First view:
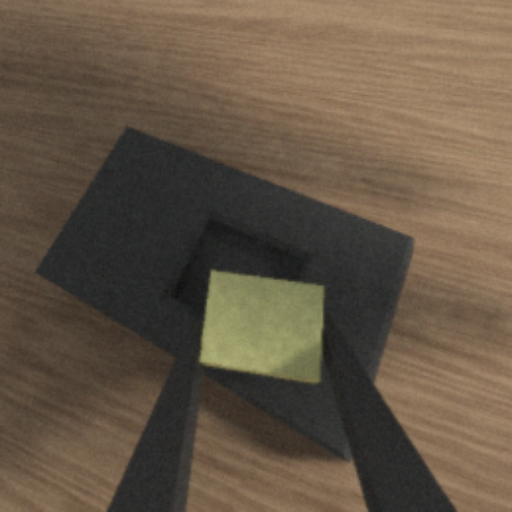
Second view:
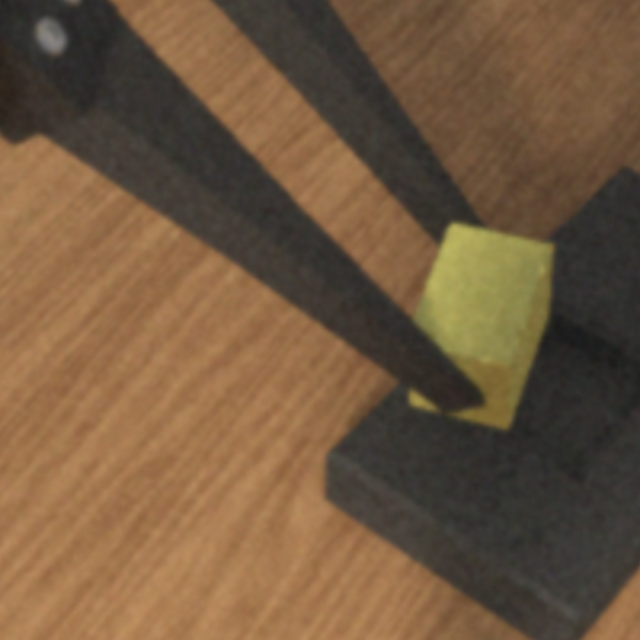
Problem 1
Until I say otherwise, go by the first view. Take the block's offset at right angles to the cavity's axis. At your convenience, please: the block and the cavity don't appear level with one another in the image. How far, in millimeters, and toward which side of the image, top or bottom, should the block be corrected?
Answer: Toward the top, 17.9 mm
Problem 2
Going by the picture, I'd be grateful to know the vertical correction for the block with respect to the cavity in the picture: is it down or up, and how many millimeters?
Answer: Up, 17.9 mm
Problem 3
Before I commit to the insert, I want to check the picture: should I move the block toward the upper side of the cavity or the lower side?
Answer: Move it toward the upper side in the picture.
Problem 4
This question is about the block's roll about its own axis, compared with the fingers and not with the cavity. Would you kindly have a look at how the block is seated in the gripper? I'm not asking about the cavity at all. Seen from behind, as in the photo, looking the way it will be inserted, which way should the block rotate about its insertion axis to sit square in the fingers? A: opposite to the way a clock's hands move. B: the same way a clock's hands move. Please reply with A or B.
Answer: A
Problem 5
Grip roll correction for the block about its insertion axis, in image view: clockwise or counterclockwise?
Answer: counterclockwise
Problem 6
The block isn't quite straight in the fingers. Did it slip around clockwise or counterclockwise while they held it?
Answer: It slipped around clockwise, 11 degrees.
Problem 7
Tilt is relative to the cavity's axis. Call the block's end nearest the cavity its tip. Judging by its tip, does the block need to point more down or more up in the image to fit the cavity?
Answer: down
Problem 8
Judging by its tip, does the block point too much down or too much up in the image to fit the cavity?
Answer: up
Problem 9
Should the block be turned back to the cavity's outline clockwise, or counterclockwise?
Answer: clockwise
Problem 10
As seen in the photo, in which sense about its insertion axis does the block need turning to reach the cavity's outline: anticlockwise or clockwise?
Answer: clockwise
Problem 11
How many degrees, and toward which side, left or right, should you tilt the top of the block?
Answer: 10 degrees, left
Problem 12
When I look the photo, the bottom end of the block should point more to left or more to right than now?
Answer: right
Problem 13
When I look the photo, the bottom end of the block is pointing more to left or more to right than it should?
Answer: left
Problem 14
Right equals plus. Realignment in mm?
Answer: -10.1 mm
